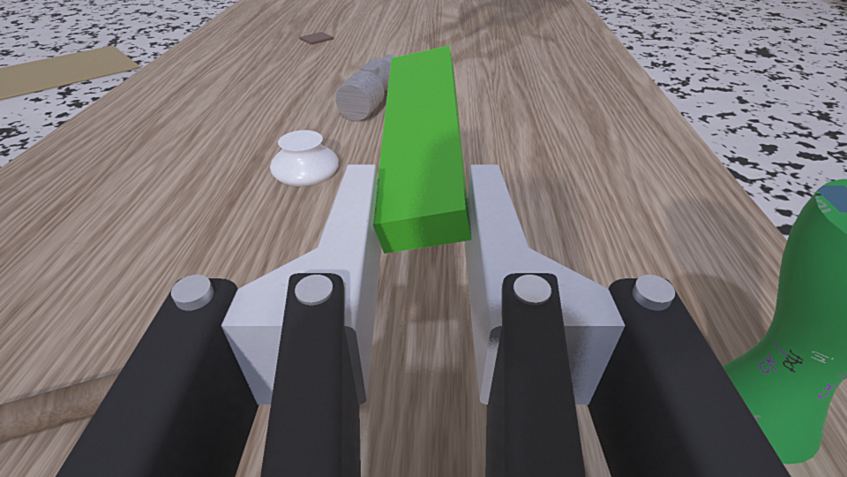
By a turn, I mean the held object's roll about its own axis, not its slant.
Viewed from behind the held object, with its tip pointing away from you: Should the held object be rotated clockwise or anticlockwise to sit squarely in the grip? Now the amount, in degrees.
12° clockwise
